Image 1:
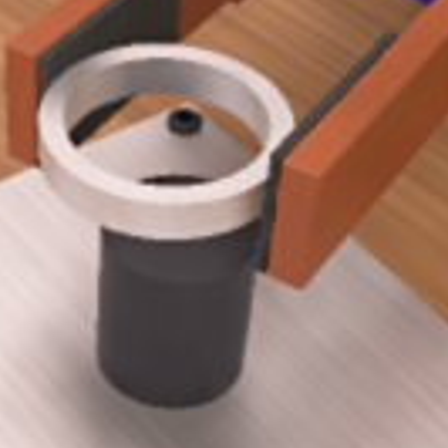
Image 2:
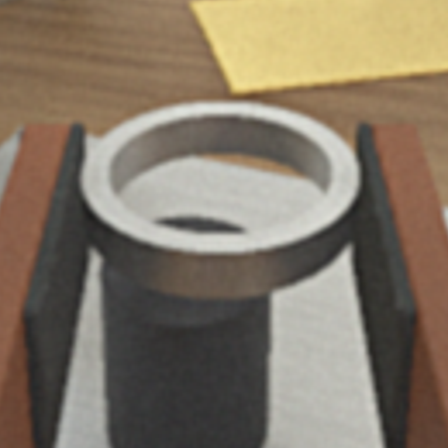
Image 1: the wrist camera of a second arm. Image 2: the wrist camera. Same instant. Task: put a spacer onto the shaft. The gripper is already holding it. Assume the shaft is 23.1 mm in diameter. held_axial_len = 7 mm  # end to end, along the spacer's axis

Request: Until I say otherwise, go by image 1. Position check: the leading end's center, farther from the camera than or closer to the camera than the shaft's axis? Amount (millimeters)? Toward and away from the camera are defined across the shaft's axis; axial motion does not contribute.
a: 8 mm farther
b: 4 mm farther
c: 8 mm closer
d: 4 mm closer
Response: b
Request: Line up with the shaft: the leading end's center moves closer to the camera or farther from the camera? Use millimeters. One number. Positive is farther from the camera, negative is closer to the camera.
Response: -4
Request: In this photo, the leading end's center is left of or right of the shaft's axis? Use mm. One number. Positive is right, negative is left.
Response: -3
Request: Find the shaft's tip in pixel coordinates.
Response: (181, 226)
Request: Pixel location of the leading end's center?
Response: (164, 155)
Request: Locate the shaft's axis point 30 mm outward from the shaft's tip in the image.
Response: (195, 53)
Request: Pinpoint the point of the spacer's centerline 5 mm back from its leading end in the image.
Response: (166, 127)
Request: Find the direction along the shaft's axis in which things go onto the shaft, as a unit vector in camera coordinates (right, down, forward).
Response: [0.00, 0.62, 0.78]
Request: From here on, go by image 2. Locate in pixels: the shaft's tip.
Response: (186, 266)
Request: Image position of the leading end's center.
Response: (220, 212)
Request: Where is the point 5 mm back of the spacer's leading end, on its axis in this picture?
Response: (220, 178)
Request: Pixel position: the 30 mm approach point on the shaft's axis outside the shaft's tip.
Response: (184, 64)
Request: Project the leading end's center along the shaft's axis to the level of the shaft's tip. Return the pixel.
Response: (220, 275)
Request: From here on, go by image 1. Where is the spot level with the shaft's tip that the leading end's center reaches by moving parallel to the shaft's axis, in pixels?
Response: (161, 207)
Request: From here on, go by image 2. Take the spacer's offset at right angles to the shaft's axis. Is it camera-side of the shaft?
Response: Yes.
